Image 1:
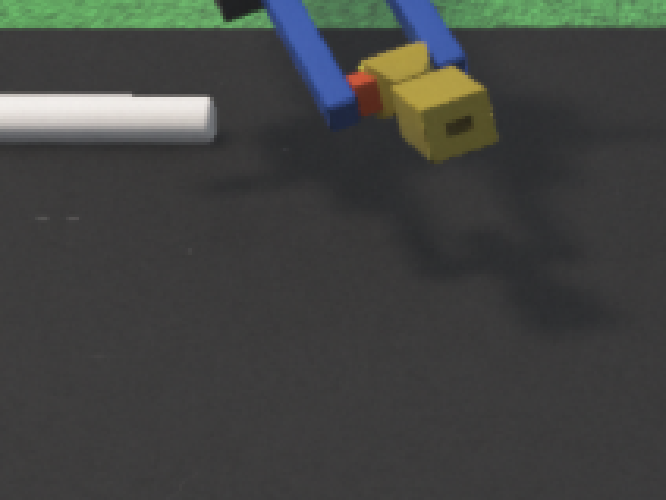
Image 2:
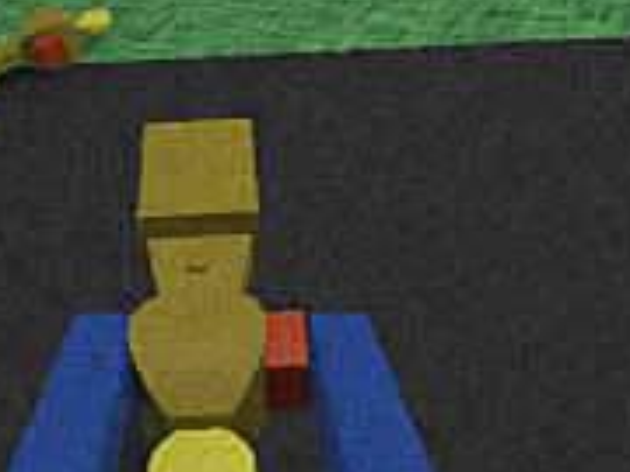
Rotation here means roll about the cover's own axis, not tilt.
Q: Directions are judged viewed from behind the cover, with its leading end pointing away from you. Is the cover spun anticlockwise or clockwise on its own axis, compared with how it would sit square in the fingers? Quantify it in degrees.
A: anticlockwise, 3 degrees
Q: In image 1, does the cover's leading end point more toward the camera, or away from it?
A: toward
